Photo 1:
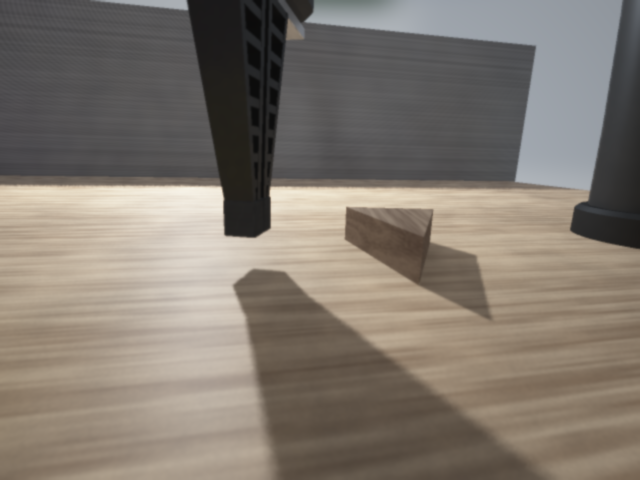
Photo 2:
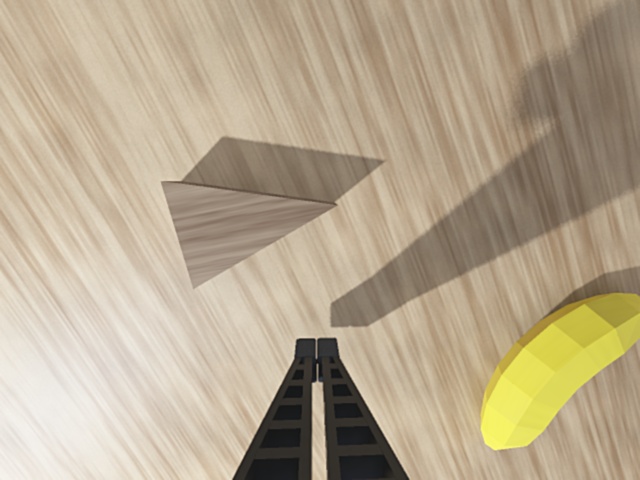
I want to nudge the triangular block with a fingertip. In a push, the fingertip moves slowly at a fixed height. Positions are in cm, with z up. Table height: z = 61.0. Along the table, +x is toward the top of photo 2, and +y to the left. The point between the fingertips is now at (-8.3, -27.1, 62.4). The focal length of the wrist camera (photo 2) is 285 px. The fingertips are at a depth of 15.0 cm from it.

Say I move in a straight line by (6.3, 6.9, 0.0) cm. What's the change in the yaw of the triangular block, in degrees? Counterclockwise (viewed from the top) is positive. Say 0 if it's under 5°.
-50
